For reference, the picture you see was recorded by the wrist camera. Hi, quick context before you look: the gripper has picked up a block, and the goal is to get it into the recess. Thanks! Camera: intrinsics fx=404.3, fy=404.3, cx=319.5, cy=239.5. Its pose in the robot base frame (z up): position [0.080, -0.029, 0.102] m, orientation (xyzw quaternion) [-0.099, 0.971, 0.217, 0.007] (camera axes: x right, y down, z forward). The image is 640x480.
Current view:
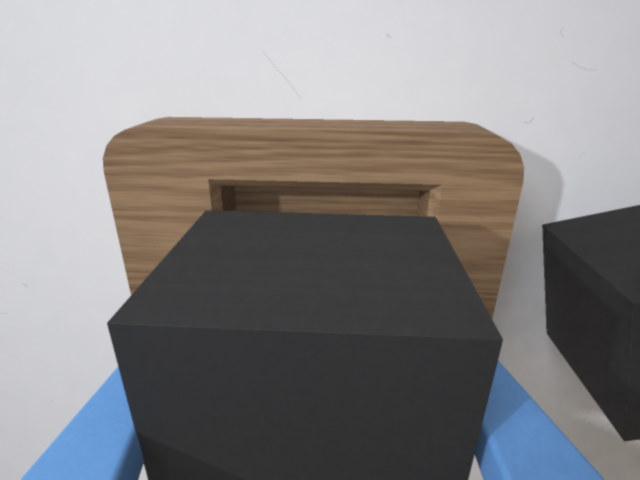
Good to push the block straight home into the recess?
Yes. It's lined up and straight, so guide it straight in.
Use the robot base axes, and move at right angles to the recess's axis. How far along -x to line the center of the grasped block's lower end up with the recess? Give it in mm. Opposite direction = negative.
0.3
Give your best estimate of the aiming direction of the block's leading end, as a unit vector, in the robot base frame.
[0.00, 0.00, -1.00]
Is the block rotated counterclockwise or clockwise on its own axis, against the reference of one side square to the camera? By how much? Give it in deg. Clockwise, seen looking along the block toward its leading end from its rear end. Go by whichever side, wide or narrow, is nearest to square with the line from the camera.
Counterclockwise, 5 degrees
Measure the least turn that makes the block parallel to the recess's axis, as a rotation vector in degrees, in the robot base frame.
[0, 0, 0]
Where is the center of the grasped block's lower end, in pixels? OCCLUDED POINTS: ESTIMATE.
(318, 291)
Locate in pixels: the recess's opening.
(322, 266)
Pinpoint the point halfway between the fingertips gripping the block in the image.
(309, 324)
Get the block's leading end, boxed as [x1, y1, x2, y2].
[205, 210, 435, 361]
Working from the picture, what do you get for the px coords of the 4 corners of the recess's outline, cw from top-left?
(217, 187), (431, 193), (413, 334), (232, 327)
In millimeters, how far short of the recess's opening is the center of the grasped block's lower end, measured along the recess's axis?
11.6 mm
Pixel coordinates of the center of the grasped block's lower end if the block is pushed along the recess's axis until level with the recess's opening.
(321, 266)
